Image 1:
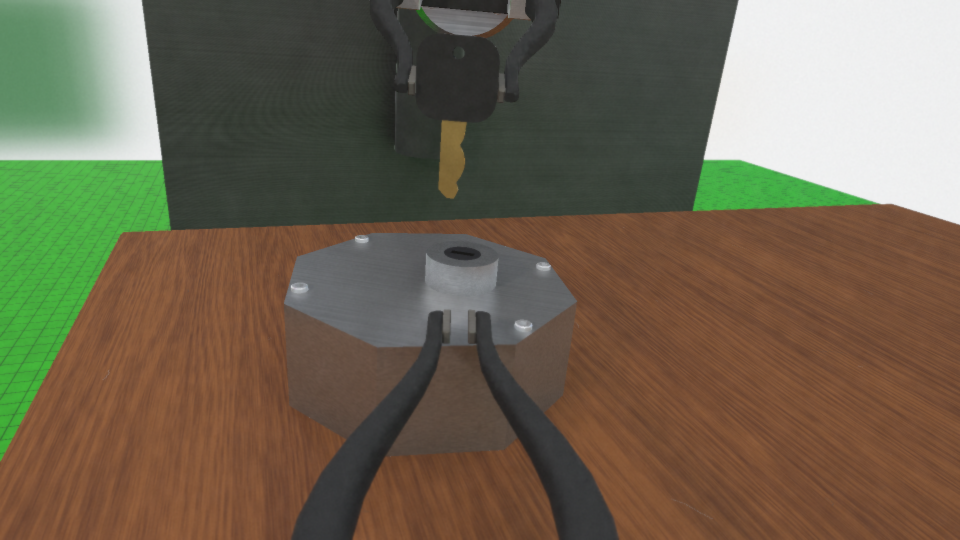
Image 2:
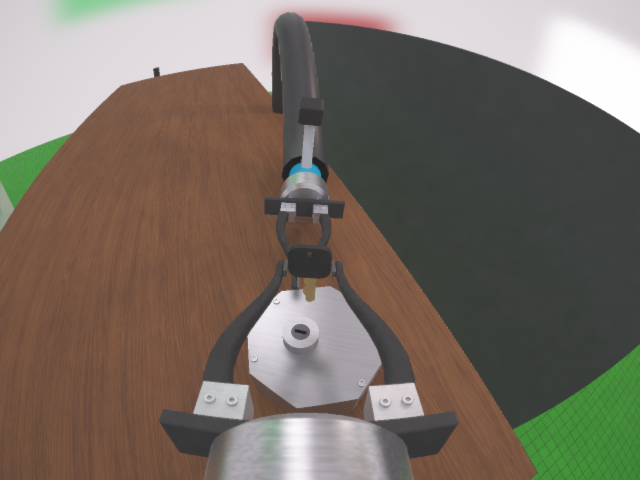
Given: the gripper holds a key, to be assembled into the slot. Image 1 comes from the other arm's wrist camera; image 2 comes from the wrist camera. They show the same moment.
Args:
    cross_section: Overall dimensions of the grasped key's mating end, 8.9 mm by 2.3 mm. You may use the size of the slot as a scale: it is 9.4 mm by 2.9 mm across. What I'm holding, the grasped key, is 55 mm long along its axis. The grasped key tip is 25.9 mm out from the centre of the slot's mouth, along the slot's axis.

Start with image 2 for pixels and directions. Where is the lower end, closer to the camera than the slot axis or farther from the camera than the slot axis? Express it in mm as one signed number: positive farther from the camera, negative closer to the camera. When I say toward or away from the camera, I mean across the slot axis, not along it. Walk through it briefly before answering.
Image 2: lower end at [308, 300], slot at [300, 331]
Image 1: lower end at [450, 197], slot at [462, 253]
Let g be the gap along the axis, d the offset away from image 2's camera, and s the offset to the right in image 2
s ≈ 6.2 mm
In image 2 it looks 23.1 mm out along the axis: 0.5 g + 0.86 d - 0.02 s = 23.1
In image 1 it looks 20.0 mm out along the axis: 0.93 g - 0.36 d - 0.01 s = 20.0
Solving: g = 26.1 mm, d = 11.8 mm
=> 11.8
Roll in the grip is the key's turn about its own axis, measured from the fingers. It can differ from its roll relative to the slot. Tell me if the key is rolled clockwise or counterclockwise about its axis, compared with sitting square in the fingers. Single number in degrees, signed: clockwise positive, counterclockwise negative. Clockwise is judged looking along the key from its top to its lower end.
3
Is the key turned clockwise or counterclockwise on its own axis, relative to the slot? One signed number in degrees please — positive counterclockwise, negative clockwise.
10
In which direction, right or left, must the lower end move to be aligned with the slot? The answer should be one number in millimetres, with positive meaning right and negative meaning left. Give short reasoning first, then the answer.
Lower end at [308, 300], slot at [300, 331]
Gap along the axis ≈ 25.9 mm
Pushed straight in, it lands at [308, 319]
Its miss has a component of 7.8 px right
Scale that way ≈ 1.26 px/mm
Offset = 7.8 / 1.26 = 6.2 mm
=> -6.2
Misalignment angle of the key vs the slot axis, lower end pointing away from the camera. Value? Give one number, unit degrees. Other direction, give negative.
0
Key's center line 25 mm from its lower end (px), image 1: [454, 127]
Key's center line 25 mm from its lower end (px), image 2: [309, 278]
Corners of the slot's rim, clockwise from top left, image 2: [295, 328], [306, 331], [306, 334], [294, 332]
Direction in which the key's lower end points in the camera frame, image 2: [-0.04, 0.74, 0.67]
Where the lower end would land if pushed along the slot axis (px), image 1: [446, 263]
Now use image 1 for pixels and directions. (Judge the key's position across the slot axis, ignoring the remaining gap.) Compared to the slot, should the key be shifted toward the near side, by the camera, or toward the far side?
Toward the far side, 11.9 mm.
